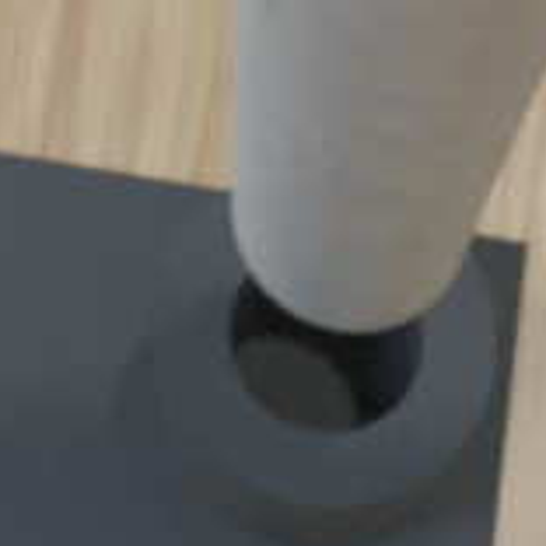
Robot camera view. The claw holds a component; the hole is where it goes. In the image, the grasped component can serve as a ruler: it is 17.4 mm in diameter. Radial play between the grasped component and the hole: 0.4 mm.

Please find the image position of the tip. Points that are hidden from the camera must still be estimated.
(351, 213)

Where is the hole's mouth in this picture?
(327, 336)

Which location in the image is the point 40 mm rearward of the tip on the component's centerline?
(394, 15)

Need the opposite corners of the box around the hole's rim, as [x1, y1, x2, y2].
[229, 238, 423, 432]

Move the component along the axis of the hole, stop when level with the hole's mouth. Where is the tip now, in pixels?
(324, 332)
